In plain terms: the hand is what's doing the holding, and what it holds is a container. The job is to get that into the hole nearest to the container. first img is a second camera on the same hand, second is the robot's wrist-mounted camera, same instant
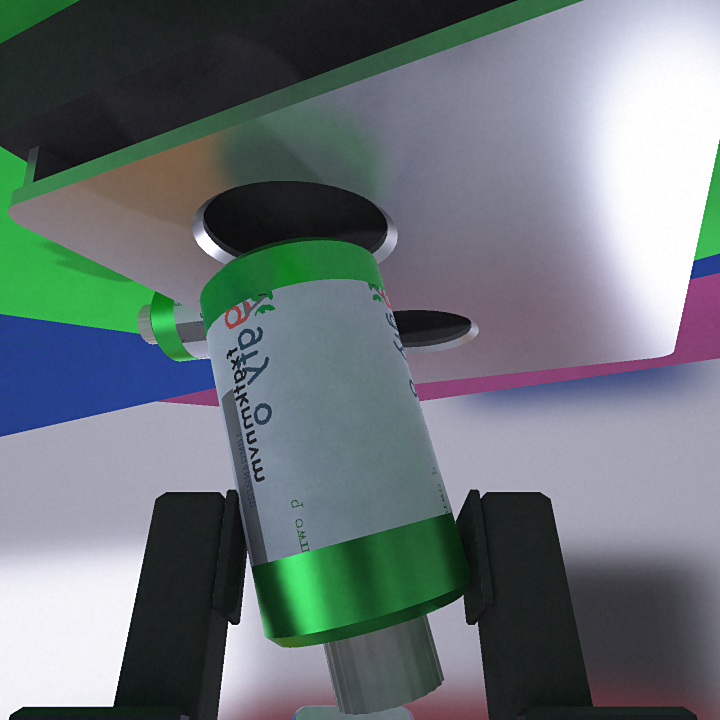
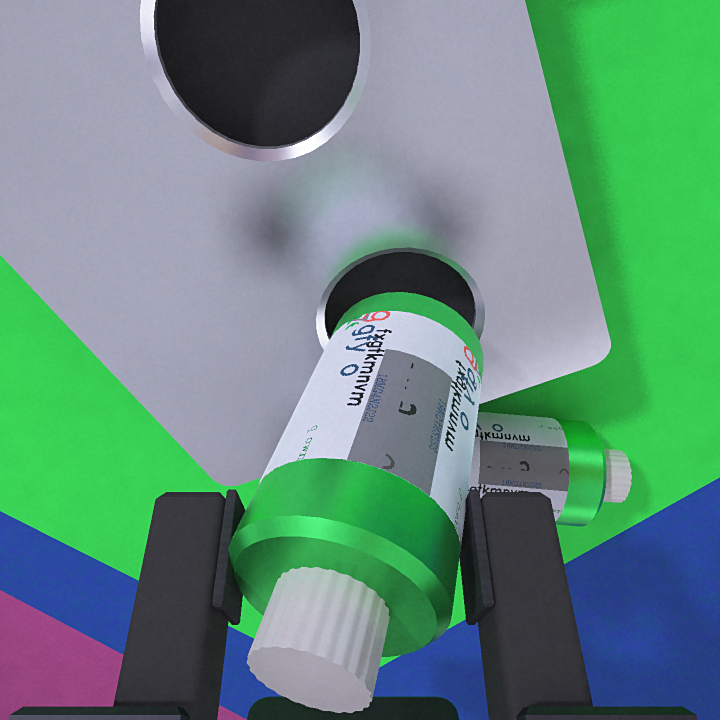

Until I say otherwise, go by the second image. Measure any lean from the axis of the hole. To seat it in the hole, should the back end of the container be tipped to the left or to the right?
right
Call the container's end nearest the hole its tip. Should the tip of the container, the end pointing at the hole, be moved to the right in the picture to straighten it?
No
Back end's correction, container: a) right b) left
a
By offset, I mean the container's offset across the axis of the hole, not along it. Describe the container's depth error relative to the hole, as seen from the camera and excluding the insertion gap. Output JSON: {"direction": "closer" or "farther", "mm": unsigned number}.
{"direction": "farther", "mm": 1.7}
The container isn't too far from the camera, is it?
Yes, it is.
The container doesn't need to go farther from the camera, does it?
No, it doesn't.
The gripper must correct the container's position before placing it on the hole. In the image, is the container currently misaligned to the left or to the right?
To the right
